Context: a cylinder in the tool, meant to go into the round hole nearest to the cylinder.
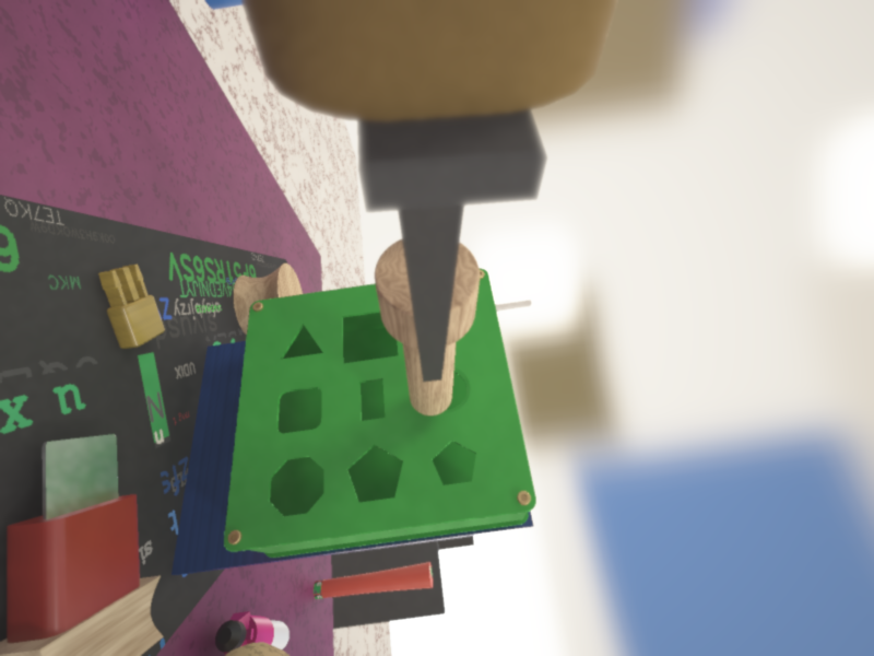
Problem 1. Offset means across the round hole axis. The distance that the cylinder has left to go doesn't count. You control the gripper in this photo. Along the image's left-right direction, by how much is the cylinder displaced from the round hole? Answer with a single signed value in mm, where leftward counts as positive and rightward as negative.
+7 mm
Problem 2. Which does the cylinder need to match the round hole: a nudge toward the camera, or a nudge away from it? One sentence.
It needs a nudge away from the camera.
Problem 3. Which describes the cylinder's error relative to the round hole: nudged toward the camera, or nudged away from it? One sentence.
It's nudged toward the camera.
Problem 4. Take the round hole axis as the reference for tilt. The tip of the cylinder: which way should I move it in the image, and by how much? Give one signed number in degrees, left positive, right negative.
-5°
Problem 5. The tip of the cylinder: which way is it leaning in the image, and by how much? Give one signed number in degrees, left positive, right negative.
5°
